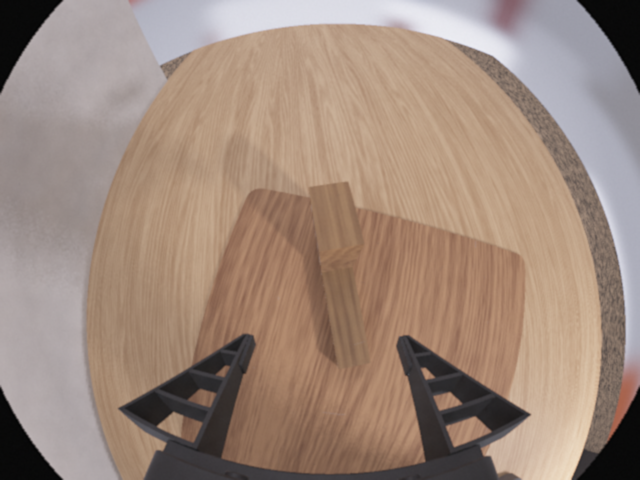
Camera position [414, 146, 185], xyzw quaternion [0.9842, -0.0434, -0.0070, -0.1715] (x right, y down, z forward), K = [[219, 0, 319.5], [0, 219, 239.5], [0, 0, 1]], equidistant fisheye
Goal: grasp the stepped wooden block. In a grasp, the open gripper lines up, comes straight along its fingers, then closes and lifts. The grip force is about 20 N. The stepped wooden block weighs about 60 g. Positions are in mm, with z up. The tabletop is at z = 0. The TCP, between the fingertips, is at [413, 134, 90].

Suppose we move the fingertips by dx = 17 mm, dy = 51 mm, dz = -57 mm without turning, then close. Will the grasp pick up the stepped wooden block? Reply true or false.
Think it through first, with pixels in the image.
Open fingertips: [300, 258] and [384, 258]
Their height above the table: 33 mm
Way in: clear.
The fingers overlap it by 13 mm from their tips.
Width at the pads: 26 mm
Once gripped, the pads press on it about 5° from head-on.
Weight: about 60 g
Center of mass: [336, 255]
The pads can hold that.
Answer: true

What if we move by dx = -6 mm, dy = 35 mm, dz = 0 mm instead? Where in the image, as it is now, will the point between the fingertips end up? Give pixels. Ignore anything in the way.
[304, 266]

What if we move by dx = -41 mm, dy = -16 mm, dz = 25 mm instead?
[212, 395]

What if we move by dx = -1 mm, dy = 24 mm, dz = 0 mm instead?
[319, 288]

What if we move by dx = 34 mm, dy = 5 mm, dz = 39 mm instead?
[446, 323]

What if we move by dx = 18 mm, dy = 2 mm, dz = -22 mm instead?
[358, 331]

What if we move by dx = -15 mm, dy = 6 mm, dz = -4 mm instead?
[290, 332]

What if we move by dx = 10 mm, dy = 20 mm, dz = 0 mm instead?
[344, 296]

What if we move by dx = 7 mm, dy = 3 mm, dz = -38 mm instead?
[336, 329]
